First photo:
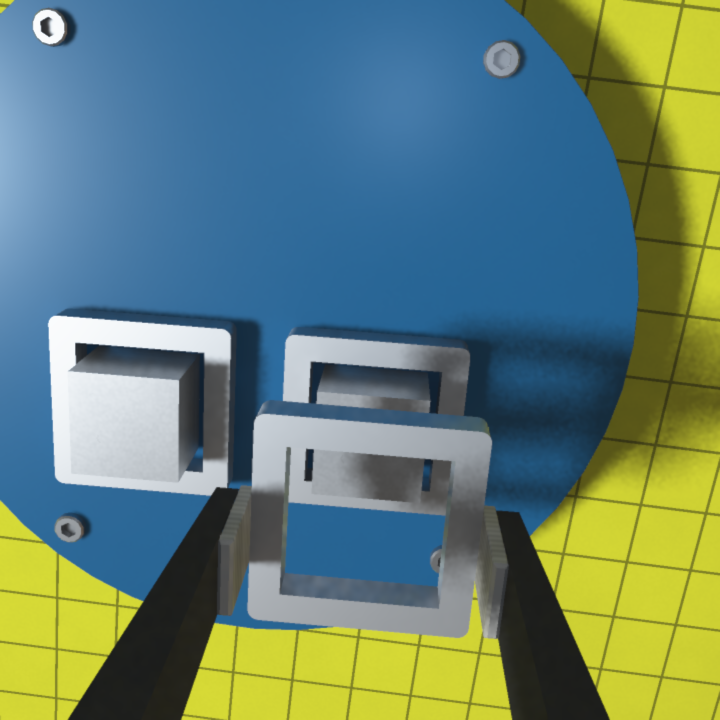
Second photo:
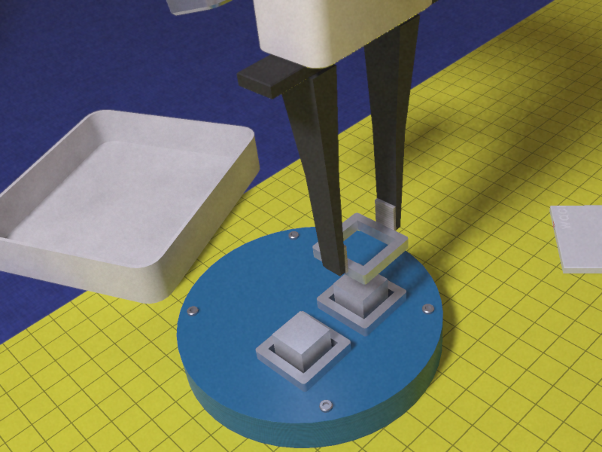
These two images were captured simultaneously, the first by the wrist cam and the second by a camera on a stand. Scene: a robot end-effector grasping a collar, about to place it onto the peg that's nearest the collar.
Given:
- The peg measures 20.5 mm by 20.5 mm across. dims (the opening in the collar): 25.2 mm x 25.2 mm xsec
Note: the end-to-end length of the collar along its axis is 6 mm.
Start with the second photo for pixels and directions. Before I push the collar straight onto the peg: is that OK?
Yes. It's lined up and straight, so guide it straight on.
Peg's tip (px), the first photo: x=369, y=448
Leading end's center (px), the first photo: x=366, y=510
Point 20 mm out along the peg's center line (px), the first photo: x=365, y=497
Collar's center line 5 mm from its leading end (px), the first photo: x=365, y=525
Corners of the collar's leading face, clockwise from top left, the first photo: x=261, y=398, x=489, y=417, x=464, y=615, x=254, y=596
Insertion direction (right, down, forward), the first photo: [0.05, -0.30, 0.95]
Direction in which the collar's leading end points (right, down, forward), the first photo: [0.05, -0.29, 0.96]
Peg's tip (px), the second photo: x=360, y=281
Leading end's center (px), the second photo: x=360, y=251
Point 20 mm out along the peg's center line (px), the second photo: x=358, y=253
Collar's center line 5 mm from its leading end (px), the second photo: x=360, y=244
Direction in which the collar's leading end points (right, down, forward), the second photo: [0.11, 0.77, 0.63]
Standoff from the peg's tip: 21.5 mm
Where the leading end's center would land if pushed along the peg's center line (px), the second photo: x=363, y=282
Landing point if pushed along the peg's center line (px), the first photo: x=371, y=456
